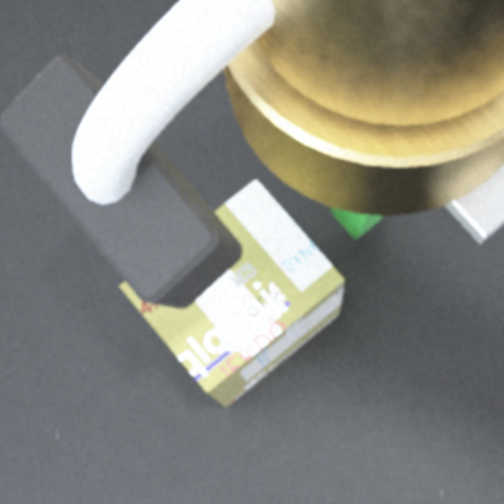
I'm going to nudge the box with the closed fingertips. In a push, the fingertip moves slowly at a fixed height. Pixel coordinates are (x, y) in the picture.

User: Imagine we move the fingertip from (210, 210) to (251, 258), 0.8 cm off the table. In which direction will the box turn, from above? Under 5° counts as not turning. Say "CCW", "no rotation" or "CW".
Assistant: CW
